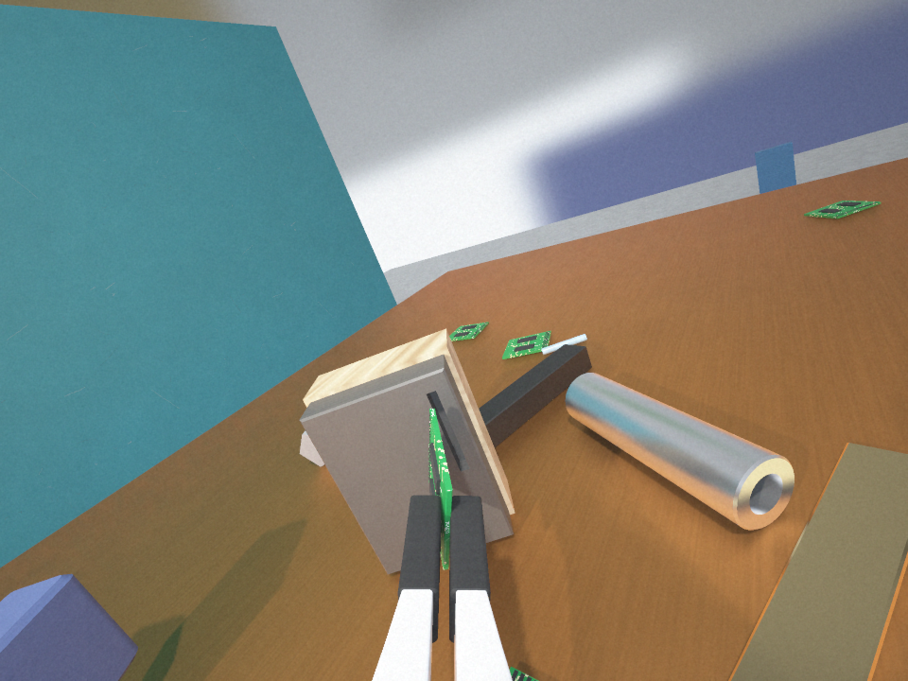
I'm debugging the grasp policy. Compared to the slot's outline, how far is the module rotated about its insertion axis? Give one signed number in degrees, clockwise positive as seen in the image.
22°
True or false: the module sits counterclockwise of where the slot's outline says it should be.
False.
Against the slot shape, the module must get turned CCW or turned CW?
CCW
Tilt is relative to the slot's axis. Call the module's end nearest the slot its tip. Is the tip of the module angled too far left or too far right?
Too far left
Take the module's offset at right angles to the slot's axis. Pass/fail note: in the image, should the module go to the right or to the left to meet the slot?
To the right
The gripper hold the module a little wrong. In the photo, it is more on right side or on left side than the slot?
Left side
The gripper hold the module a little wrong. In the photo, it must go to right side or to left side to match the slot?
Right side
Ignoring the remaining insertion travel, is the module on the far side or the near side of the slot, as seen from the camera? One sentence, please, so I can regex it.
It is on the far side.
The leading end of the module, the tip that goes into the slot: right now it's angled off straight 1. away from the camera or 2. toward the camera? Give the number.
2
